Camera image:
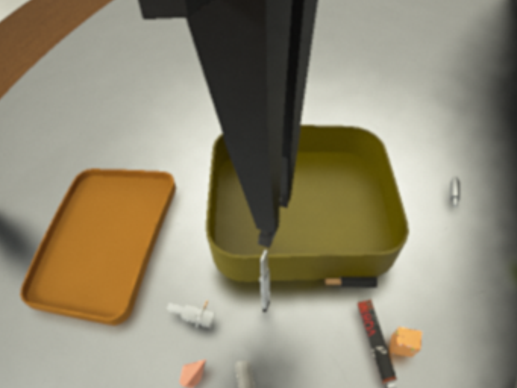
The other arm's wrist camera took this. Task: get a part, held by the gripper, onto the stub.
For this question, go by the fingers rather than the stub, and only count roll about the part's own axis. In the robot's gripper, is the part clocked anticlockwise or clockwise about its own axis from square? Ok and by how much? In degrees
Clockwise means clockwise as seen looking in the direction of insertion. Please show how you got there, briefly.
Across its bottom, its midline runs from (261, 234) to (274, 238)
Square in the fingers, that would run from (261, 234) to (274, 238)
So it's rolled about 0°
Answer: 0 degrees
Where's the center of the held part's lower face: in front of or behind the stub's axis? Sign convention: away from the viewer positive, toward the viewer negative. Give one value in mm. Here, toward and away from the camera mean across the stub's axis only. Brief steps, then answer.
Bottom at (267, 236), stub at (263, 255)
Gap along the axis ≈ 26.8 mm
Pushed straight on, it lands at (268, 259)
Its miss has a component of 4.7 px toward the viewer
Scale that way ≈ 1.34 px/mm
Offset = 4.7 / 1.34 = 3.5 mm
Answer: -3.5
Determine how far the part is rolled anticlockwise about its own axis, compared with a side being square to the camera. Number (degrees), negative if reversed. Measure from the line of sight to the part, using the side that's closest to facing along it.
-12
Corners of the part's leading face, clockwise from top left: (266, 224), (278, 228), (269, 248), (257, 244)
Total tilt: 7 degrees
